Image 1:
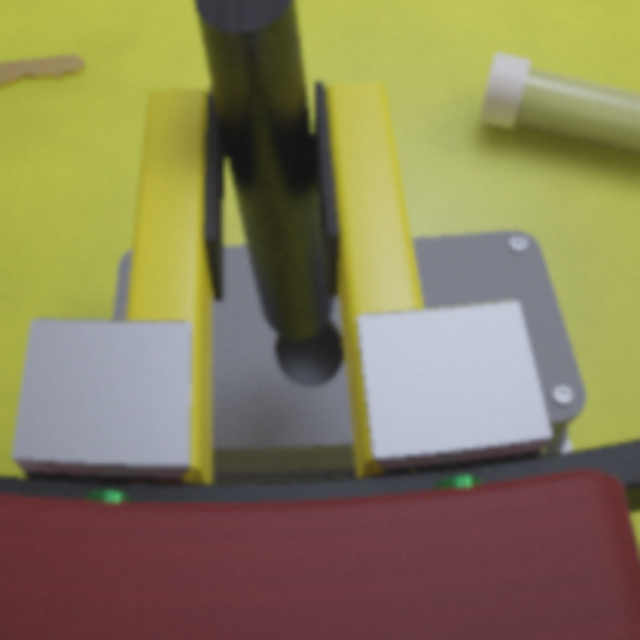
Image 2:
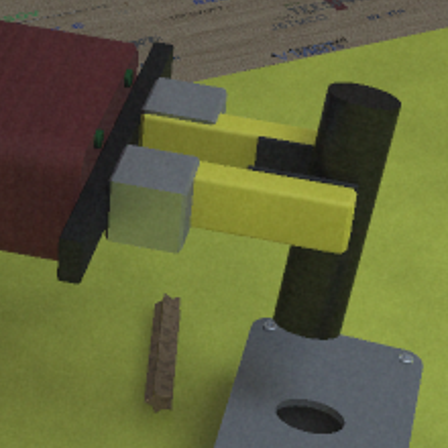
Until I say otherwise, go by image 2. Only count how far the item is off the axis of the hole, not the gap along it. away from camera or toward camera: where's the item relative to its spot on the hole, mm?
away from camera, 2.9 mm
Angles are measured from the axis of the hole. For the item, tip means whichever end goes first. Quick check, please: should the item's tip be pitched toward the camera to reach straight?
No
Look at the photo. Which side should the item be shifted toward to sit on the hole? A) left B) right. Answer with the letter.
B
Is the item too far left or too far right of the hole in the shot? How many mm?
Left, 6.9 mm
